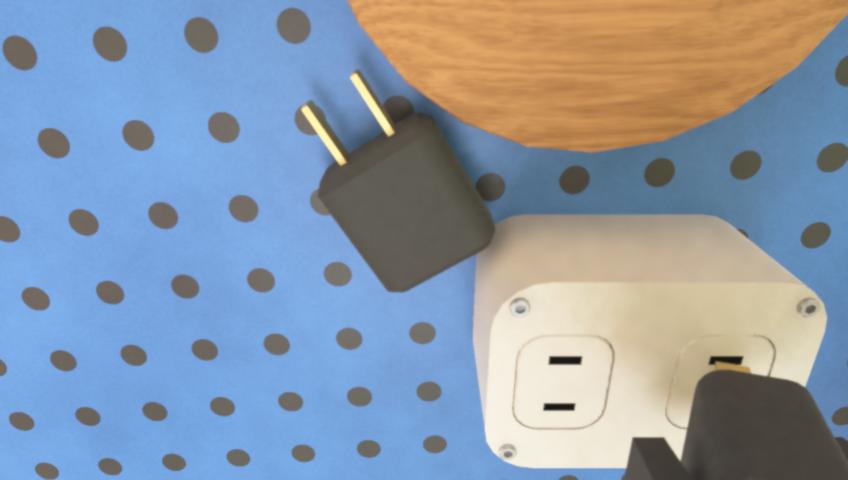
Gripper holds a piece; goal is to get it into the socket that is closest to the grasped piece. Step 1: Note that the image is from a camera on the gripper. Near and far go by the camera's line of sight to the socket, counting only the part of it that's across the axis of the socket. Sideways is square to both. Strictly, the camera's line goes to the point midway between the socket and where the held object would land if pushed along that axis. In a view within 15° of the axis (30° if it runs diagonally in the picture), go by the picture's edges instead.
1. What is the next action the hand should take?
Tilt the piece's back end 11 deg right and 16 deg away from the camera, pivoting on its tip. Then slide it straight in.
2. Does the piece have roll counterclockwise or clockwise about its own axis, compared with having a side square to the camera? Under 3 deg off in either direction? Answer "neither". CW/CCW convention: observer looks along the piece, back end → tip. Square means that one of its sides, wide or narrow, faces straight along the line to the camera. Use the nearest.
clockwise
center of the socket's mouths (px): [719, 384]
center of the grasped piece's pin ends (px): [725, 392]
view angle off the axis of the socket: 46 deg
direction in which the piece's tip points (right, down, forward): [0.31, -0.31, 0.90]
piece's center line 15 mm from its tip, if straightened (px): [763, 445]
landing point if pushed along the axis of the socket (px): [719, 384]
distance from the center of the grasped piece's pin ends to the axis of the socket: 0.000 m
